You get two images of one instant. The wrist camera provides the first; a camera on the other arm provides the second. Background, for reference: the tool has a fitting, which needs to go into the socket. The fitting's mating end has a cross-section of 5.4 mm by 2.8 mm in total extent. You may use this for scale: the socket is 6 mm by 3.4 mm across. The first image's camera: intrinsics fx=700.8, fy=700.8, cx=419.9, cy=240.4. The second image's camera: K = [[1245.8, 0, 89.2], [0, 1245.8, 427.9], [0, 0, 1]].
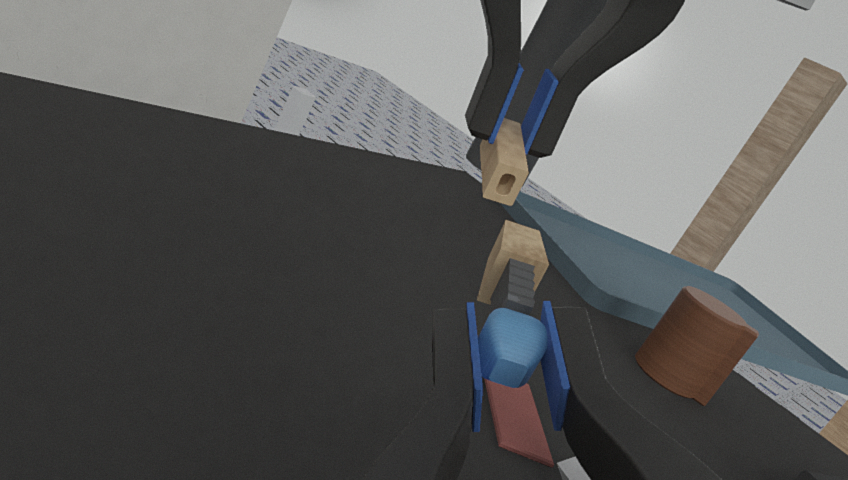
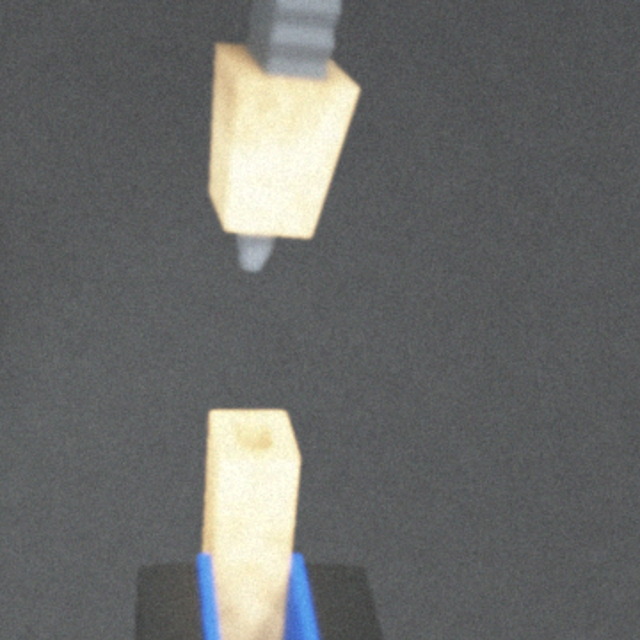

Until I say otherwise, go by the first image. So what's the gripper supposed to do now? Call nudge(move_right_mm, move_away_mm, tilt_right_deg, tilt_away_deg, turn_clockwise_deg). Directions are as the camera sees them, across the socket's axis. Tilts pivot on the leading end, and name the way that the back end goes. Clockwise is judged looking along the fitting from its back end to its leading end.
nudge(-0.7, -1.4, 5, 3, 2)

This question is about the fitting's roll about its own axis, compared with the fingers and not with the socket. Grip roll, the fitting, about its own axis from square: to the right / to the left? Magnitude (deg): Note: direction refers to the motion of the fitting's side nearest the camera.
17° right
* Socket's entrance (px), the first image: (505, 184)
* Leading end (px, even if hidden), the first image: (513, 231)
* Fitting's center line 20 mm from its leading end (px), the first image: (511, 289)
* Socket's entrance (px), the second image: (253, 434)
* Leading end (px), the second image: (249, 264)
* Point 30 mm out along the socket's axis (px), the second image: (274, 126)
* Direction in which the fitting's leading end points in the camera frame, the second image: [-0.10, 0.88, 0.46]
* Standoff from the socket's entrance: 17.1 mm
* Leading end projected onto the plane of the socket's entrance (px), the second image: (239, 430)
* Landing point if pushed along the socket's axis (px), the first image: (508, 189)
